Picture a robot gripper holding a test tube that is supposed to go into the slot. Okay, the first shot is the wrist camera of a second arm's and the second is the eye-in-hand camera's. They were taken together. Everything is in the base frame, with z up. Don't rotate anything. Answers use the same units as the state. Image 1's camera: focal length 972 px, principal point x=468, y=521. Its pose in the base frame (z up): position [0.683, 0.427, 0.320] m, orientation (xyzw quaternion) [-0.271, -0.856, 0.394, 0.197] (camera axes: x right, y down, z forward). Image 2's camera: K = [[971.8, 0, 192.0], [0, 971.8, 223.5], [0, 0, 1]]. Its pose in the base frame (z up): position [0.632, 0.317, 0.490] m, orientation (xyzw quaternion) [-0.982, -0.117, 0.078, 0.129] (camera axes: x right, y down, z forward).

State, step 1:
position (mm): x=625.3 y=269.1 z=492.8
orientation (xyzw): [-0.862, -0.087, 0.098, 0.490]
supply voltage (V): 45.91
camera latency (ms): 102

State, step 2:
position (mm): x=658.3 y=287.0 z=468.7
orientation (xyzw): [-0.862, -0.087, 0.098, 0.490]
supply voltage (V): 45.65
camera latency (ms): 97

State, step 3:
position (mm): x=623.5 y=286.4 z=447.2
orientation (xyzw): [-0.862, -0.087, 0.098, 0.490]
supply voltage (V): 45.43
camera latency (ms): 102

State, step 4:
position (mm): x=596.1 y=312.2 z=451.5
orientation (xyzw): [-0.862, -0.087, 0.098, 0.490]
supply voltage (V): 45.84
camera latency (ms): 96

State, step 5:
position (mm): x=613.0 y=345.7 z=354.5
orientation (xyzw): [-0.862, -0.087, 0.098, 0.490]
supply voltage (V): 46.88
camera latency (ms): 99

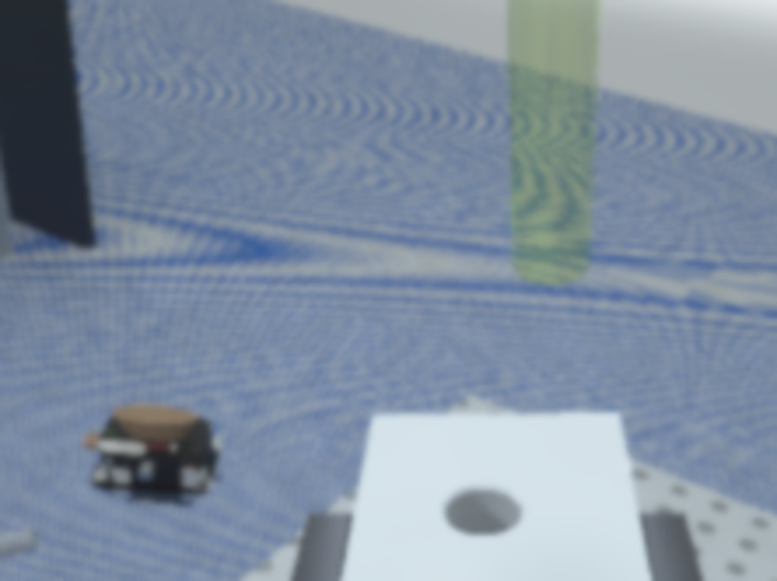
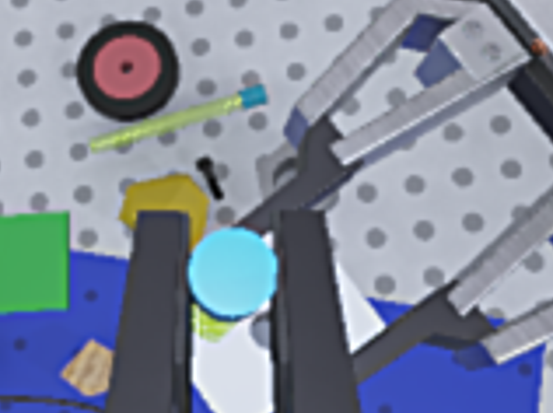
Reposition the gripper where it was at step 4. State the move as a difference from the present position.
x=-16.9 y=-33.5 z=97.0

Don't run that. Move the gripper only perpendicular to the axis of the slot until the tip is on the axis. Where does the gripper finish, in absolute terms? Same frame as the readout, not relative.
x=626.6 y=349.1 z=353.3
